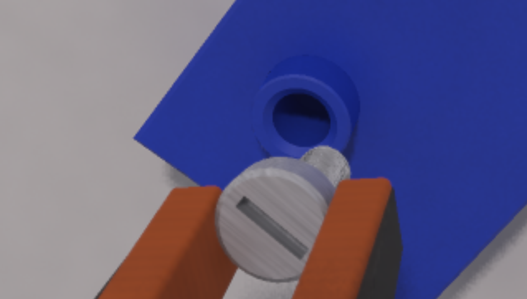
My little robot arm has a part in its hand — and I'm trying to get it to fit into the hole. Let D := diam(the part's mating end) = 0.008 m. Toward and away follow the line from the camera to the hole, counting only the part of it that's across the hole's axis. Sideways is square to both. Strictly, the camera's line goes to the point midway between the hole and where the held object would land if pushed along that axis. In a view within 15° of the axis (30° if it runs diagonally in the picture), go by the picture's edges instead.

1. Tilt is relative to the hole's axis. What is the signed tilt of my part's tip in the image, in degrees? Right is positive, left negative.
6°
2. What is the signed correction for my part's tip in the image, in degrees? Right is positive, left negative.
-6°
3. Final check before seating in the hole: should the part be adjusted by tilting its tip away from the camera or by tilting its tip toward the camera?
It should be adjusted by tilting its tip 9° toward the camera.
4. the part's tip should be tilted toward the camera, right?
yes
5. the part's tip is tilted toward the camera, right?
no
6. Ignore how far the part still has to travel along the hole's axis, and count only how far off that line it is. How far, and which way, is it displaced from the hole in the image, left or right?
6.6 mm right
